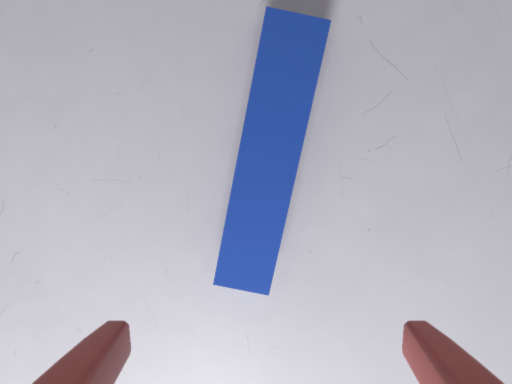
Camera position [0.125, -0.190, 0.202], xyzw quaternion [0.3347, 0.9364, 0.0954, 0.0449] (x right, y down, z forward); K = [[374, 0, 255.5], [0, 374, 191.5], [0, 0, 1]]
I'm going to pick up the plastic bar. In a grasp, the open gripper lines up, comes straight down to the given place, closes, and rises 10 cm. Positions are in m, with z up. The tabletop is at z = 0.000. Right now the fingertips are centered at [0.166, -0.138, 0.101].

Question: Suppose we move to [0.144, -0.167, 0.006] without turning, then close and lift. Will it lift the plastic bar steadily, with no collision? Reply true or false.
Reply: true

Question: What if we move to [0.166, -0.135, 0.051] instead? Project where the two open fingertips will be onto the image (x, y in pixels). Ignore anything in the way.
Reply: [174, 273] and [363, 272]

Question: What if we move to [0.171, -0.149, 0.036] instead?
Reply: [154, 244] and [329, 243]

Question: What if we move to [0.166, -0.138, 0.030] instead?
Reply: [181, 251] and [349, 250]
